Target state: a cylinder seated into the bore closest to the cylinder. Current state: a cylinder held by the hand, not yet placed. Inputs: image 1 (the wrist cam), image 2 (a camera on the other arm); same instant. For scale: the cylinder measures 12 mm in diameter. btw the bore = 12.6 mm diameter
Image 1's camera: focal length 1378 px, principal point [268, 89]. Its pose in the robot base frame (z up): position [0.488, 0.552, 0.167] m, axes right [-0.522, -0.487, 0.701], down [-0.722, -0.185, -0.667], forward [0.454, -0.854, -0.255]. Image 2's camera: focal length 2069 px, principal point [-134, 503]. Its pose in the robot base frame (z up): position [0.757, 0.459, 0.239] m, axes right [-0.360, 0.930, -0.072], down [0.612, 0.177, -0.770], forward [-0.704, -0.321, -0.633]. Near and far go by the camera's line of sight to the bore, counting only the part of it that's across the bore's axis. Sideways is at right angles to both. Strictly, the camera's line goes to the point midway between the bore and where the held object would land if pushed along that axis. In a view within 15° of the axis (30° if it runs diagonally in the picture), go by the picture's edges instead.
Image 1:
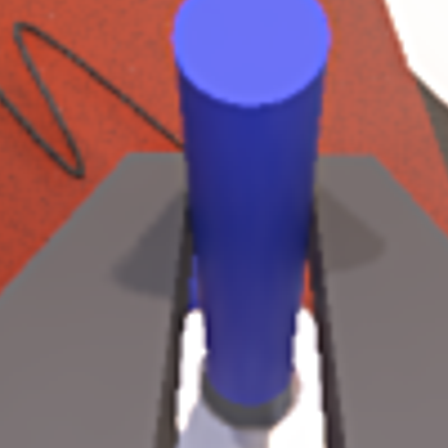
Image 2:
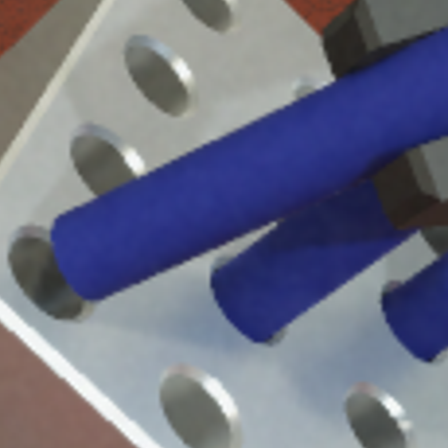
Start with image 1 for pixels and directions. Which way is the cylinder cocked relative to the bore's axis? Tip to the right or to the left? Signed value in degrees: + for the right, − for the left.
6.1
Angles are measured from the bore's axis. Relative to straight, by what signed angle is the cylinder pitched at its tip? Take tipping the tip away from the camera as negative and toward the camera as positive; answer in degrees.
-13.4°
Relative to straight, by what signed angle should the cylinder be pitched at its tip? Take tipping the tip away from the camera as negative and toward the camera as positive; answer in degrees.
+13.4°
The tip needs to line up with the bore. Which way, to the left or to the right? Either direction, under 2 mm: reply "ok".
ok
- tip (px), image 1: [250, 359]
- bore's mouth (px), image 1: [249, 380]
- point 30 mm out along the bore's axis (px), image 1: [296, 261]
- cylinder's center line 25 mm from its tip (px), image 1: [250, 292]
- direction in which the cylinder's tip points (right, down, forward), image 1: [-0.01, 0.47, 0.88]
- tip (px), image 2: [79, 258]
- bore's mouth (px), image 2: [52, 273]
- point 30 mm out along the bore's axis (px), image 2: [214, 139]
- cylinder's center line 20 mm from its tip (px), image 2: [215, 194]
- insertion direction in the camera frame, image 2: [-0.57, 0.45, 0.68]
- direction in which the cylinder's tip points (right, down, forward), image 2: [-0.76, 0.31, 0.57]
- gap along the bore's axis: 5.1 mm
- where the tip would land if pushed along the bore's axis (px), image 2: [53, 279]
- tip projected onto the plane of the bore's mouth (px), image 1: [243, 377]
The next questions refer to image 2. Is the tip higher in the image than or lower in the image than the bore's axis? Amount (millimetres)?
0.7 mm lower
